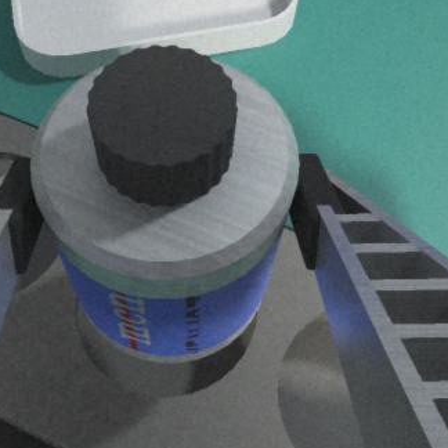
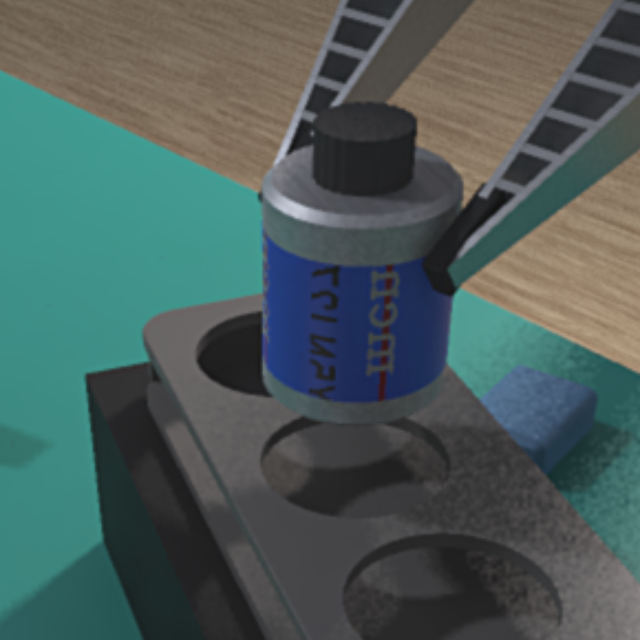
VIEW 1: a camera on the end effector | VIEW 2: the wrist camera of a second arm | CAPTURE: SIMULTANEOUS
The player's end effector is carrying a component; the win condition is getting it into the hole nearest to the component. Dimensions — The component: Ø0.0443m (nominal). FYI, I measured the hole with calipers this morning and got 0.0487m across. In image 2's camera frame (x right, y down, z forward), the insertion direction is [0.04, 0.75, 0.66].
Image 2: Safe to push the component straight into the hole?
Yes. It's lined up and straight, so push it straight in.
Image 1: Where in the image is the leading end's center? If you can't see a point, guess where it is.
[171, 270]
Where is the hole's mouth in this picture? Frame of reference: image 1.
[166, 303]
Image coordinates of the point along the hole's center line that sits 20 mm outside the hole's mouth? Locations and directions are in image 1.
[163, 275]
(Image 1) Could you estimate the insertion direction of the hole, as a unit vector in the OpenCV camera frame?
[0.00, 0.49, 0.87]
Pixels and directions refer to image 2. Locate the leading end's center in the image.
[353, 380]
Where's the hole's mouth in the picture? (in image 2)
[354, 460]
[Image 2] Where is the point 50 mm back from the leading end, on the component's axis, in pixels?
[362, 185]
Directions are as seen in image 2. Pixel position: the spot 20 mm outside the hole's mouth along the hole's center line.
[357, 393]
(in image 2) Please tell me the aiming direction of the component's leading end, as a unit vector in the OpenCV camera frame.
[0.04, 0.75, 0.66]
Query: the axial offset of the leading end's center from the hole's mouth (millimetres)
23.0 mm
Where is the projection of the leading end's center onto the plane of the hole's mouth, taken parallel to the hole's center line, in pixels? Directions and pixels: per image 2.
[349, 457]
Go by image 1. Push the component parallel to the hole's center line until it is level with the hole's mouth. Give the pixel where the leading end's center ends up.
[172, 303]
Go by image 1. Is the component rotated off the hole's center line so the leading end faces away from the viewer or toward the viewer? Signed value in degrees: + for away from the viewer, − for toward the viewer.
0.0
